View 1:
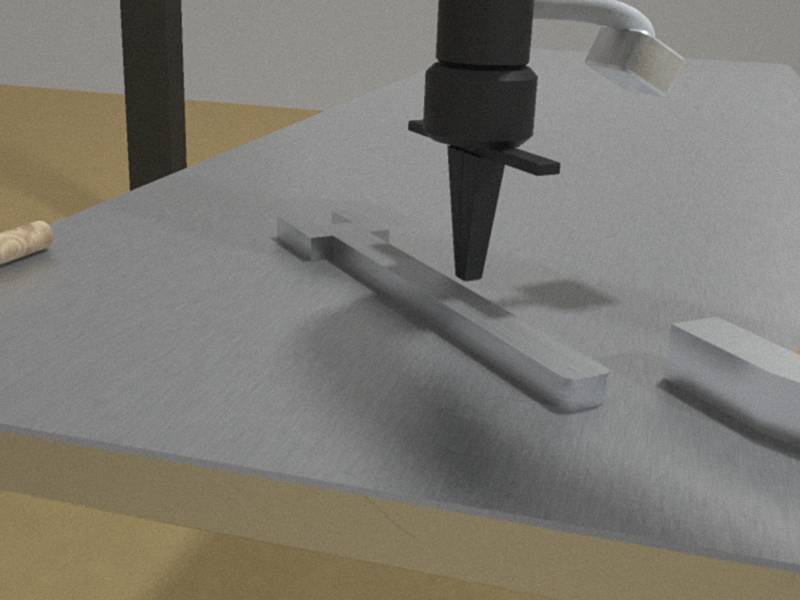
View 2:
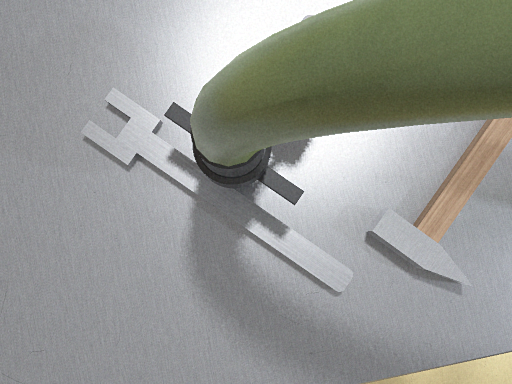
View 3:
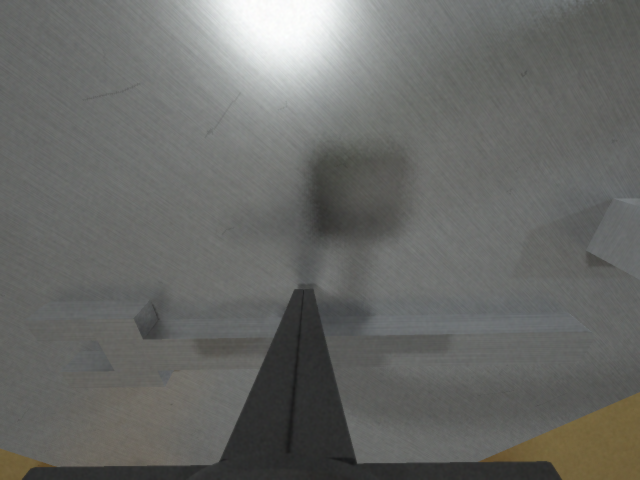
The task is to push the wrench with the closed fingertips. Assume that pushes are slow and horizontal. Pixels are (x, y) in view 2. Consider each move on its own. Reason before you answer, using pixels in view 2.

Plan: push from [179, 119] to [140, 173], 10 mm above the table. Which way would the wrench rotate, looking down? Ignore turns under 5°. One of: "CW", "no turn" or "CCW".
Center of mass: [210, 188]
Looking along the push, its line passes 61 mm right of the center of mass.
Pushing on the right turns it counterclockwise.
Answer: CCW

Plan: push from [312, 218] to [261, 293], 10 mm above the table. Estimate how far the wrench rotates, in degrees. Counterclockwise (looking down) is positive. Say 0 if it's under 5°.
Center of mass: [210, 188]
Looking along the push, its line passes 96 mm left of the center of mass.
Pushing on the left turns it clockwise.
Answer: -23

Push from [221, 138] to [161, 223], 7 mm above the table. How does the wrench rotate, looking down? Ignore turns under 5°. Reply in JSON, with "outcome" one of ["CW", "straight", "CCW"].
Center of mass: [210, 188]
Looking along the push, its line passes 19 mm right of the center of mass.
Pushing on the right turns it counterclockwise.
Answer: {"outcome": "CCW"}
